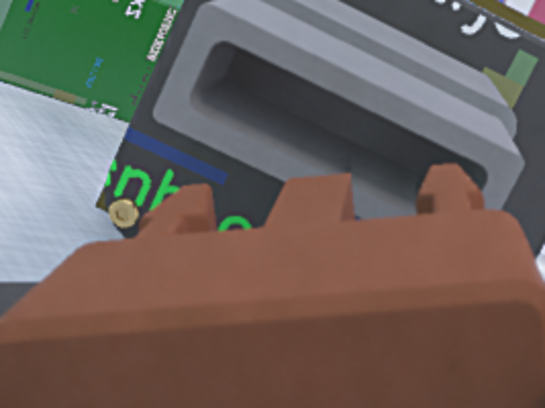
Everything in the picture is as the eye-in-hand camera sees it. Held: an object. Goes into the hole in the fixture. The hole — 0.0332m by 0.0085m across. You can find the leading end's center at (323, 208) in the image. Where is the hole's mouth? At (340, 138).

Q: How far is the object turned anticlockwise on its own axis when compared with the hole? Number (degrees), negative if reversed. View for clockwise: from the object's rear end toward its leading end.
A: 31

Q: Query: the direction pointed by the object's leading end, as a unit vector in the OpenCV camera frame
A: [-0.03, -0.22, 0.97]

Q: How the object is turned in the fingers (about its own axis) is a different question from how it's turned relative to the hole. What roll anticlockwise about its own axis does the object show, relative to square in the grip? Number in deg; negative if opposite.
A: 4

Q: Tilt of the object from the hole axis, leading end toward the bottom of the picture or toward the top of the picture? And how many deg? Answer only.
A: 0°

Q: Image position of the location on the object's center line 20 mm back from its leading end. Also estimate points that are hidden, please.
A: (304, 270)

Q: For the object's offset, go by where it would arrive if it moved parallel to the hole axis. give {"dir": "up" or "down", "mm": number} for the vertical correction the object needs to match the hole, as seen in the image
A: {"dir": "up", "mm": 6.0}

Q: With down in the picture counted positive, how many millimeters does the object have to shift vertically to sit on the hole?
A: -6.0 mm

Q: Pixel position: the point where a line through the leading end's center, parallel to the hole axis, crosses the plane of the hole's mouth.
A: (328, 192)

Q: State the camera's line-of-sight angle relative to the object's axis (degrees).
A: 16

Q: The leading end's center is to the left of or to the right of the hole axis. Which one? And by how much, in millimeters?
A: 1.5 mm left

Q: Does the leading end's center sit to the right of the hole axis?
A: No
